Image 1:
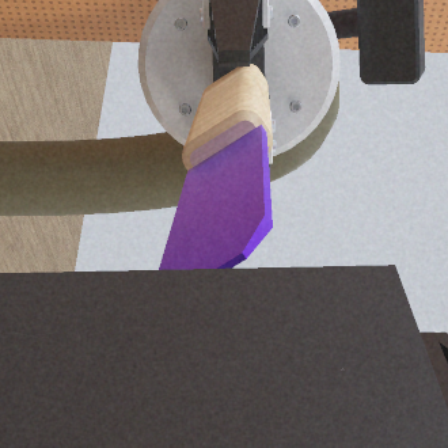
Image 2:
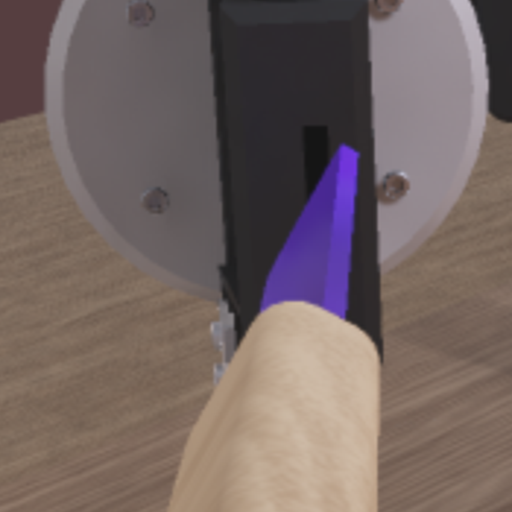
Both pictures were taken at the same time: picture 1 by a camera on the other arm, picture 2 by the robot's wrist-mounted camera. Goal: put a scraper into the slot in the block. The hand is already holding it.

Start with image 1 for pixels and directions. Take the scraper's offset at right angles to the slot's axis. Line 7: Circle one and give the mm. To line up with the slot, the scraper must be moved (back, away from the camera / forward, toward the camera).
Back, away from the camera, 1 mm
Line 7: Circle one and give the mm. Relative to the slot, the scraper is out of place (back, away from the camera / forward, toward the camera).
Forward, toward the camera, 1 mm
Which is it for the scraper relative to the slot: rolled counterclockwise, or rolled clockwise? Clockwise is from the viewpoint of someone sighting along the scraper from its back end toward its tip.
clockwise
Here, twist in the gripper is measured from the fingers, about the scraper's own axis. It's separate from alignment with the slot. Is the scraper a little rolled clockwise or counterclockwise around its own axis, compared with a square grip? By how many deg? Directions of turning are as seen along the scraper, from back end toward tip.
clockwise, 31°
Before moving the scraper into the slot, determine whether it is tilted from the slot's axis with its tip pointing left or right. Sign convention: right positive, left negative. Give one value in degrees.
1
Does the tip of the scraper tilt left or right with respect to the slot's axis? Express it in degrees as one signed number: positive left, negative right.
-1
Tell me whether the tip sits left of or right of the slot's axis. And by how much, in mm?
right, 4 mm
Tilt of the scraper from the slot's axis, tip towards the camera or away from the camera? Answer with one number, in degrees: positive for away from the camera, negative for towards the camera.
-1
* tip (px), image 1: (210, 276)
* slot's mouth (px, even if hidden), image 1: (174, 320)
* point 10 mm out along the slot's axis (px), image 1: (183, 287)
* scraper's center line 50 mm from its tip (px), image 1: (223, 178)
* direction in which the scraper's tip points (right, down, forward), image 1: [0.02, 0.20, -0.98]
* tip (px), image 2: (314, 199)
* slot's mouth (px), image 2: (318, 200)
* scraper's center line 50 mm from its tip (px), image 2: (295, 325)
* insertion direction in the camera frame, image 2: [-0.02, -0.28, 0.96]
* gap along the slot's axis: 13 mm
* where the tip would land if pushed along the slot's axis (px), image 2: (317, 176)
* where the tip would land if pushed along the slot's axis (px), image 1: (202, 320)
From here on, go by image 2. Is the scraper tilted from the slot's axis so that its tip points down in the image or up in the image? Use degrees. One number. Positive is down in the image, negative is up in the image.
-1
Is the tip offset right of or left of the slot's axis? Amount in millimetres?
0 mm
